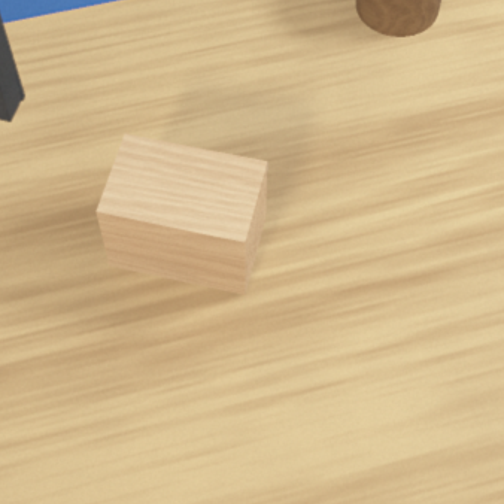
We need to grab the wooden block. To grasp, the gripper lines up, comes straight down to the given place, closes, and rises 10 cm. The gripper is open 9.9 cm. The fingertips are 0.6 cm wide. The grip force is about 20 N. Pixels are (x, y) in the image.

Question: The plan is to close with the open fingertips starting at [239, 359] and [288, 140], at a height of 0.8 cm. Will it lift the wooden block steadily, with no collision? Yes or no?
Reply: No
